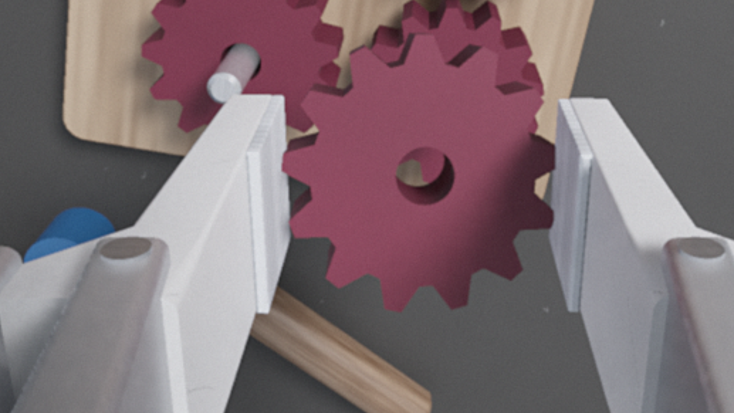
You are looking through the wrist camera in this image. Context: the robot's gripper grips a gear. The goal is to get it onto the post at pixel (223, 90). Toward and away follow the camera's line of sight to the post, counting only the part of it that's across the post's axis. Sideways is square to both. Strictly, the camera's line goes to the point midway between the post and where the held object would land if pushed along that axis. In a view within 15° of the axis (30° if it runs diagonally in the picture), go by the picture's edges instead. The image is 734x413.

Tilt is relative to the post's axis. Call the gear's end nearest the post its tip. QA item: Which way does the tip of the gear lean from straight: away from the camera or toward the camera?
The tip leans 15° away from the camera.
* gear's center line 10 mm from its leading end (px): (422,169)
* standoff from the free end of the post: 35 mm
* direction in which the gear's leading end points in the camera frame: [-0.15, -0.11, 0.98]
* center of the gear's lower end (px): (417,159)
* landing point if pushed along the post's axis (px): (419,92)
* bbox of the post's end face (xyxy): [211, 78, 235, 101]

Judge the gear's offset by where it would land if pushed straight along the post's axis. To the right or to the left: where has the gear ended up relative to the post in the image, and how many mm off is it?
To the right, 37 mm

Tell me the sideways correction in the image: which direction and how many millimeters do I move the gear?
Left, 37 mm
